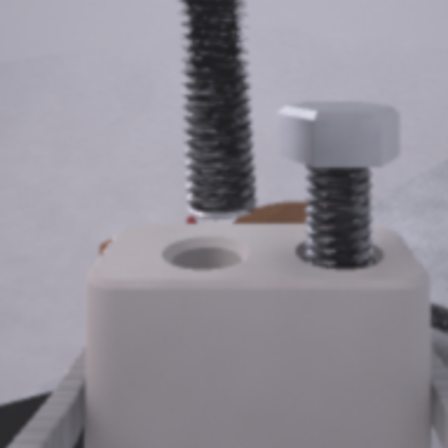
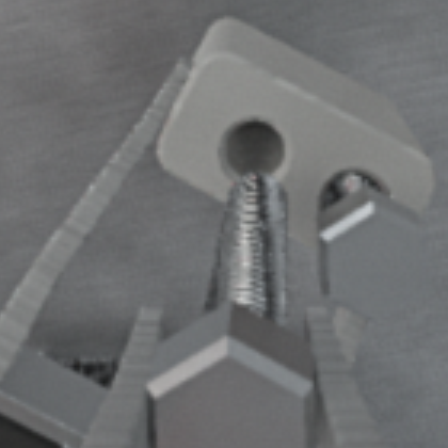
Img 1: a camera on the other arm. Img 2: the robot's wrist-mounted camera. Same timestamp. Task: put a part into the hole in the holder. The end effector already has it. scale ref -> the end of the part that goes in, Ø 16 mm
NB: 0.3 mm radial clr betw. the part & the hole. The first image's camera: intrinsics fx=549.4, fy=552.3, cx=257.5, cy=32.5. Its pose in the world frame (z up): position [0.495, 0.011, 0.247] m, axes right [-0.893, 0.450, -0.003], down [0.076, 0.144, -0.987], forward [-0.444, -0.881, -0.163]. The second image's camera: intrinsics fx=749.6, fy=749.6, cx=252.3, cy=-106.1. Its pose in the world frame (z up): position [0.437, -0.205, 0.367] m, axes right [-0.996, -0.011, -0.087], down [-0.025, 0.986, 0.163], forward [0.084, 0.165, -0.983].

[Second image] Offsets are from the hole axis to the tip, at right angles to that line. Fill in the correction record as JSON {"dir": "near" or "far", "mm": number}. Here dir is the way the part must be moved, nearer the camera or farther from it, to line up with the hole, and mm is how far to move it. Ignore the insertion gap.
{"dir": "near", "mm": 8.2}
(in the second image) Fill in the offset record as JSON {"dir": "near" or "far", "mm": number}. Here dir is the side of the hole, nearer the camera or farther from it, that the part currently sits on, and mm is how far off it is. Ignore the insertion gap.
{"dir": "far", "mm": 8.2}
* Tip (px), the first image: (222,208)
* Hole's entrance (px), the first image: (206,251)
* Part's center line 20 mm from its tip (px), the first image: (218,118)
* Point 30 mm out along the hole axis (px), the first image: (206,122)
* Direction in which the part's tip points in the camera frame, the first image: [0.05, 1.00, 0.00]
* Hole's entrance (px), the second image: (255,152)
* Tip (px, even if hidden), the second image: (257,200)
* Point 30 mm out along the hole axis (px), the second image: (255,196)
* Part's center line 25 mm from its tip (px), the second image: (252,245)
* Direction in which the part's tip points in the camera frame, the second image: [0.05, 0.00, 1.00]
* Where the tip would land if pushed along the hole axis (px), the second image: (256,182)
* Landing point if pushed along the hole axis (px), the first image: (222,263)
